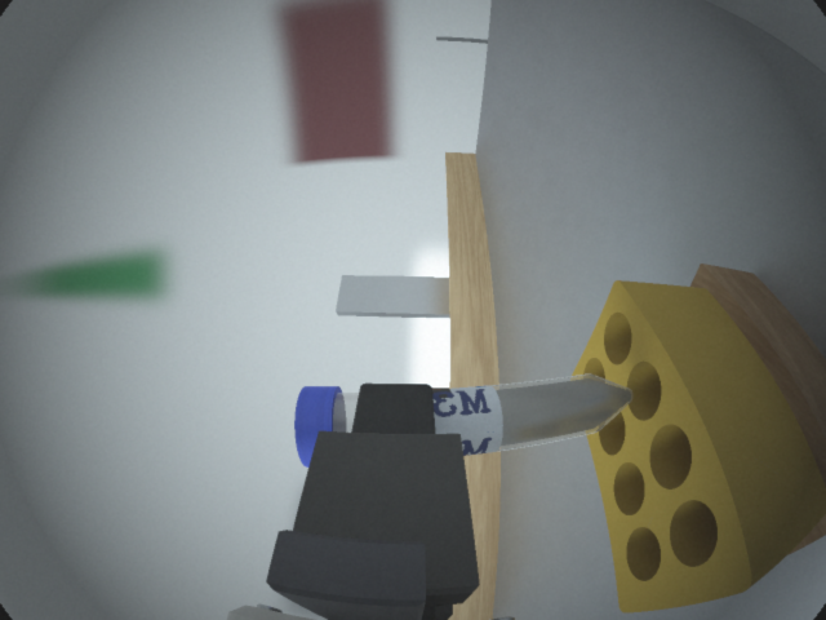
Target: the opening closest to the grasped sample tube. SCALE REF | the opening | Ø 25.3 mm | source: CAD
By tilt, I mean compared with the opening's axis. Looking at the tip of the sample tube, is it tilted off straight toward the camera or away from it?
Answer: Away
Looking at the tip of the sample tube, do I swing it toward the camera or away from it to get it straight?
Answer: Toward
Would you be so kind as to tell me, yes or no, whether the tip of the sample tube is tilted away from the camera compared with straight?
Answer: Yes
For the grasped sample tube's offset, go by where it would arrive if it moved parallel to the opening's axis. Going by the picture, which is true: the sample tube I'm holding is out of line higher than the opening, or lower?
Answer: lower
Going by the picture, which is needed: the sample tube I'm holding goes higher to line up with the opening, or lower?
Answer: higher
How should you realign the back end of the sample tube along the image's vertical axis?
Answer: Tilt it up
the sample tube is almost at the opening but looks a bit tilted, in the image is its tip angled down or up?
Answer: its tip is angled up.
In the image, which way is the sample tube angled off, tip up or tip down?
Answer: Tip up
